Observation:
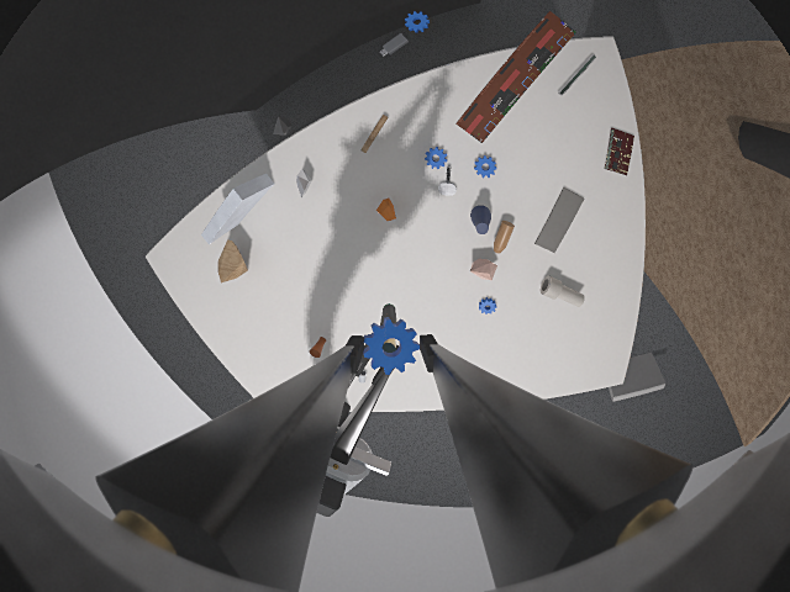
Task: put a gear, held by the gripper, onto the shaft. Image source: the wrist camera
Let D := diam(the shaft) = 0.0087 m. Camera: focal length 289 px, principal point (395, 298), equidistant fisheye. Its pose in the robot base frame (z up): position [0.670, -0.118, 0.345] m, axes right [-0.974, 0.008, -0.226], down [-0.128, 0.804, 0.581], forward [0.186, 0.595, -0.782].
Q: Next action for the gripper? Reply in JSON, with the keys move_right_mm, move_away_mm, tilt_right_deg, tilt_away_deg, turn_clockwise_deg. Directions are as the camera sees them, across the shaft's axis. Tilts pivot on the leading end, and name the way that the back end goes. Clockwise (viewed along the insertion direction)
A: {"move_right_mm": -1.0, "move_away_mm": 6.1, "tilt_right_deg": -7, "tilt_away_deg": 0, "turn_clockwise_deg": 0}
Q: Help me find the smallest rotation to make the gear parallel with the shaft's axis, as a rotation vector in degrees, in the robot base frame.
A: [-1, 6, 3]
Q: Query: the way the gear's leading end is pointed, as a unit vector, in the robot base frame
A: [0.33, 0.50, -0.80]
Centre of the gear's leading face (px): (390, 343)
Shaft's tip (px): (388, 350)
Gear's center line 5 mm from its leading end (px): (391, 346)
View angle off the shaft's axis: 17°
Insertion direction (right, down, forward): [-0.02, -0.11, 0.99]
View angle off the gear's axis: 16°
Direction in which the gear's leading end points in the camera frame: [-0.13, -0.10, 0.99]
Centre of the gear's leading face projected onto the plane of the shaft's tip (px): (390, 339)
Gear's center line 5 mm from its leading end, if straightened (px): (390, 346)
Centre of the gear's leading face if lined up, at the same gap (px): (387, 355)
